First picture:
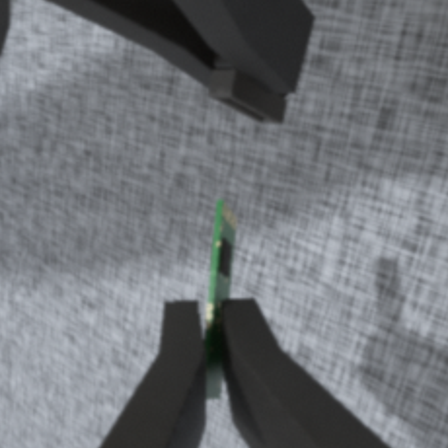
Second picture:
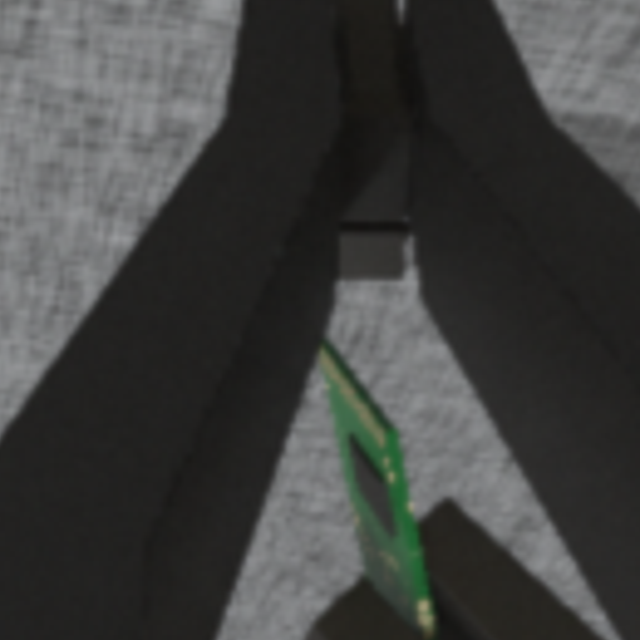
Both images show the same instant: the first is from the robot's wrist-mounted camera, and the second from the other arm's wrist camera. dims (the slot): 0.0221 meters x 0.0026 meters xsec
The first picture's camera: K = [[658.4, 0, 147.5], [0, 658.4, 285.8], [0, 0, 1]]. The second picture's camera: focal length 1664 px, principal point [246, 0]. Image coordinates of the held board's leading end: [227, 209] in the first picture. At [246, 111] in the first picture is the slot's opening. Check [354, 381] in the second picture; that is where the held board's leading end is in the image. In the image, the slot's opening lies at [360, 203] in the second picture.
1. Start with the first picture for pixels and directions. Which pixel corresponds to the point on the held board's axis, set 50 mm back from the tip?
[211, 386]
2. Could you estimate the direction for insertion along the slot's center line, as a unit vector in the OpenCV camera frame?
[0.19, -0.98, -0.06]
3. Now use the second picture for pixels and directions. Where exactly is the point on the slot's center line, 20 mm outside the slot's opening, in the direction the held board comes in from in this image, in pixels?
[354, 333]
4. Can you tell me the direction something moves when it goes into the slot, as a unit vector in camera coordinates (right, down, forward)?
[0.00, -0.85, -0.52]
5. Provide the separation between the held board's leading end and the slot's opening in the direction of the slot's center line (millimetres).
28.0 mm
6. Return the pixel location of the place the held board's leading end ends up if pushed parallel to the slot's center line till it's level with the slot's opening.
[362, 203]
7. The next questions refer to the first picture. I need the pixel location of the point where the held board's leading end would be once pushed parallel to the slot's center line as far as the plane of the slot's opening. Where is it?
[247, 111]
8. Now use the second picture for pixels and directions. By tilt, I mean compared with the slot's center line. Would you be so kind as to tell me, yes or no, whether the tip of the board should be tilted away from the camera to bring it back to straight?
No
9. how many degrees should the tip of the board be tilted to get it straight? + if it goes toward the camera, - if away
+3°
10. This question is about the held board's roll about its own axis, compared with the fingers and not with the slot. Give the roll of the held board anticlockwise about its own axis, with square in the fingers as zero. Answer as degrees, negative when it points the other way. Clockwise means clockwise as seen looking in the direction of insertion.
17
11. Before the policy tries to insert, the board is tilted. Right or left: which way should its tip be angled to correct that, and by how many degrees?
Right, 11 degrees
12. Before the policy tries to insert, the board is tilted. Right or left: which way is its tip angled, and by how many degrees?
Left, 11 degrees
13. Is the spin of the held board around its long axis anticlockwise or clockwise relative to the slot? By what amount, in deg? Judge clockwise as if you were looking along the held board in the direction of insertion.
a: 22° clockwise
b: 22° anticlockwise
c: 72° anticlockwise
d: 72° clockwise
a
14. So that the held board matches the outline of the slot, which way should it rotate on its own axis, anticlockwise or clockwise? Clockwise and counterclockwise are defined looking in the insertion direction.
Anticlockwise
